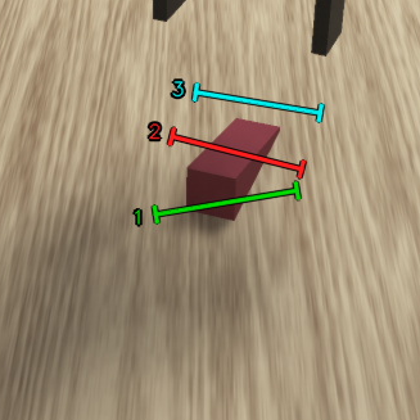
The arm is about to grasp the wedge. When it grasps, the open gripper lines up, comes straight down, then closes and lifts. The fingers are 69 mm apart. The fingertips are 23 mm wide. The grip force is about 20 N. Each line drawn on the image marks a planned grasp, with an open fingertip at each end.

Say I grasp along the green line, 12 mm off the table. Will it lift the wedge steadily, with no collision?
No
